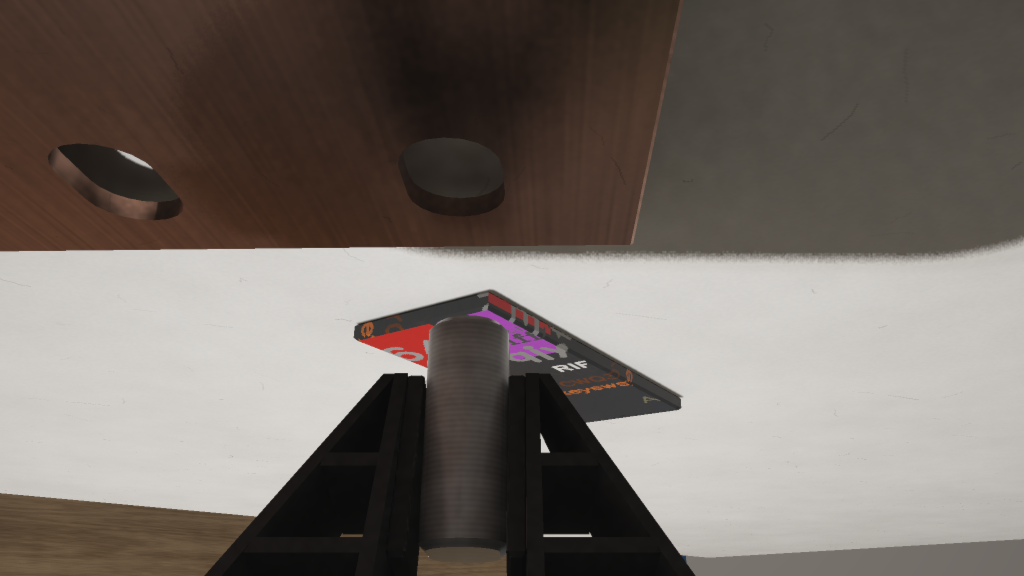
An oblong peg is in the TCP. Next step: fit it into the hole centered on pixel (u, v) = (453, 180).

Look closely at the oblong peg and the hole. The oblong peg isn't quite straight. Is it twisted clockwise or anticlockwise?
clockwise
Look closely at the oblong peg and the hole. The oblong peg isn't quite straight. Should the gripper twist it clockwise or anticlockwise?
anticlockwise
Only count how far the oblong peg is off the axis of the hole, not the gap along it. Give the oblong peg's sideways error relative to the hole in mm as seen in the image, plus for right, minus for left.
+2.8 mm
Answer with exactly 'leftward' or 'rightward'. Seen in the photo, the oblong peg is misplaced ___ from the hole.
rightward
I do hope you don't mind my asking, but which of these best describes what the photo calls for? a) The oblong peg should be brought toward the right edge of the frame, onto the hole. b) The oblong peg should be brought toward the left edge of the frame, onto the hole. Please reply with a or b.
b
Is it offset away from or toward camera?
Away
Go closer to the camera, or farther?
Closer.
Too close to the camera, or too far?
Too far.
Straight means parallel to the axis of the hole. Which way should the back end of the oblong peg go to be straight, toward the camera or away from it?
Away from the camera, by 3.1°.
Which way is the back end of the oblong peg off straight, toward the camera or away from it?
Toward the camera, by 3.1°.
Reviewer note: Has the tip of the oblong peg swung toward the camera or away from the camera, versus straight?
The tip has swung 3.1° away from the camera.
